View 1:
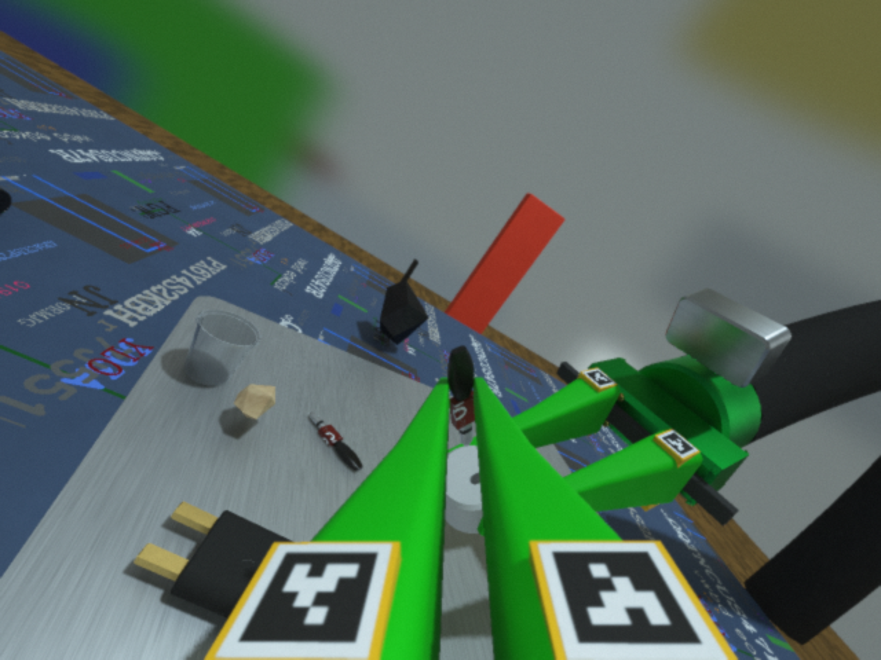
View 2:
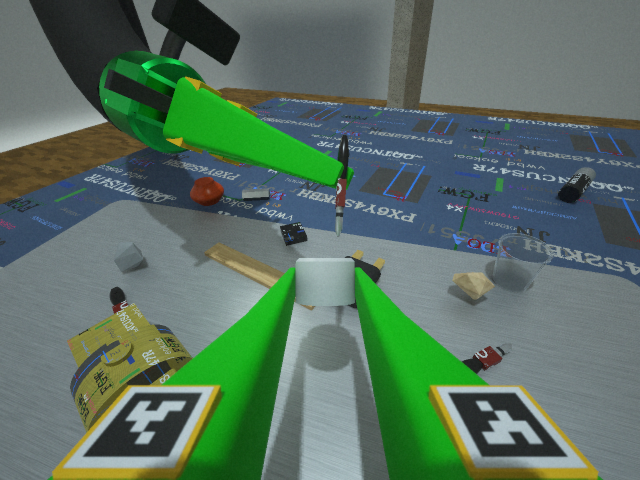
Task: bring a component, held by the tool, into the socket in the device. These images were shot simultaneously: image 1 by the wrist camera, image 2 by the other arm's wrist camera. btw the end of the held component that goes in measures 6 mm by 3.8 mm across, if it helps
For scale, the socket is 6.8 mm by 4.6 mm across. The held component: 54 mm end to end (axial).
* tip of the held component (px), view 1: (467, 444)
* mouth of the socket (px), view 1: (477, 478)
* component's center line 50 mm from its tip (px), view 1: (459, 357)
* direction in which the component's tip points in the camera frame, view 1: [0.08, 0.81, 0.58]
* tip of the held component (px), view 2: (338, 236)
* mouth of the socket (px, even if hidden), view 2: (319, 258)
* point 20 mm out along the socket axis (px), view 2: (319, 220)
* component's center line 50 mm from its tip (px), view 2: (343, 143)
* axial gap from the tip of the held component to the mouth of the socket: 11.6 mm
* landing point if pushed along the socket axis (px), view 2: (338, 258)
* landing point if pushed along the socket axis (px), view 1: (467, 459)

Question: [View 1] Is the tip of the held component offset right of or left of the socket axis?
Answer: left

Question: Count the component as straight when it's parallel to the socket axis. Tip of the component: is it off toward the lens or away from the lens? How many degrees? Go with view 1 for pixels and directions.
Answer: Toward the lens, 4°

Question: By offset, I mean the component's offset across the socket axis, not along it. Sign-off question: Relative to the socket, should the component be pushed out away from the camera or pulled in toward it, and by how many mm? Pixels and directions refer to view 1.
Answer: In toward the camera, 9.4 mm

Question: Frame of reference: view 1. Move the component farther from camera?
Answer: No

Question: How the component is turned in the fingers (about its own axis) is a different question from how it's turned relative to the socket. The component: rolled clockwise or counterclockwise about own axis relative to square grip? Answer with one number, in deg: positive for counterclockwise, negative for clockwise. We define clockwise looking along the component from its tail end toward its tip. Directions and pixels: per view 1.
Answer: 31
